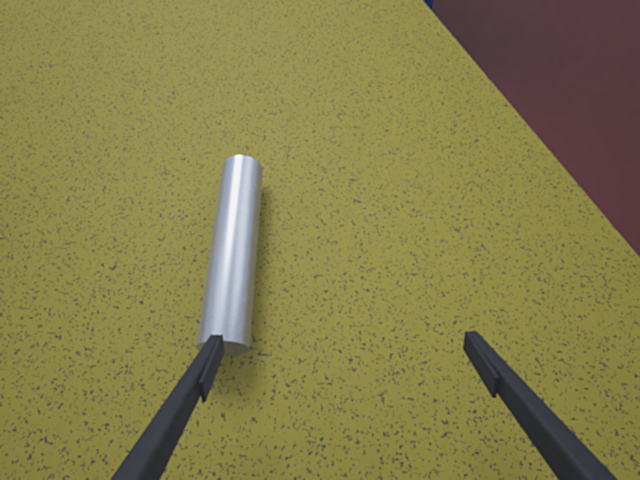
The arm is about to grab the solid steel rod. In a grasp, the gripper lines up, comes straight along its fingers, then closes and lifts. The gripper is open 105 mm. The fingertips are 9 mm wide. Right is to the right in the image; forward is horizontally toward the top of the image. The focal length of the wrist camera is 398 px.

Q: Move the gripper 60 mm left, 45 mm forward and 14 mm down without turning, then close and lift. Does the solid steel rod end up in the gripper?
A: No
